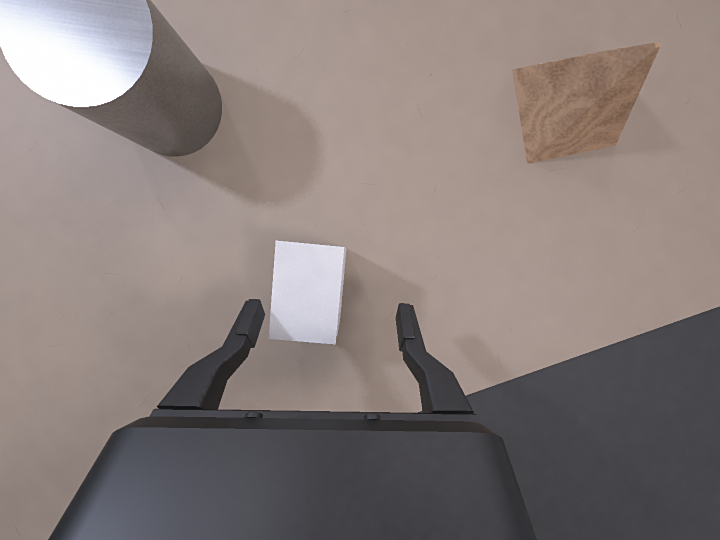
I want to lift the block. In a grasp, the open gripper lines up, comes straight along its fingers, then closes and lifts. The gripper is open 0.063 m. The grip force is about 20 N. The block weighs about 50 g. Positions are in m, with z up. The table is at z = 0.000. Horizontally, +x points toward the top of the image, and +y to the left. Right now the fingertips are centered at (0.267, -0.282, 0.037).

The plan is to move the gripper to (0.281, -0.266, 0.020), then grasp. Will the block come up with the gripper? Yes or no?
Yes

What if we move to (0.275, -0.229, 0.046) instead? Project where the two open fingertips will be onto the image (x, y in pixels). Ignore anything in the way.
(130, 293) and (279, 298)

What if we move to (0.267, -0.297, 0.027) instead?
(300, 302) and (424, 306)

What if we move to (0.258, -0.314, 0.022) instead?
(334, 316) and (451, 319)

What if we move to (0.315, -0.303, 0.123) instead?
(184, 73) and (660, 98)

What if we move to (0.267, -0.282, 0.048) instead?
(254, 312) and (401, 316)

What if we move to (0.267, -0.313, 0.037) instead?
(329, 306) and (460, 310)
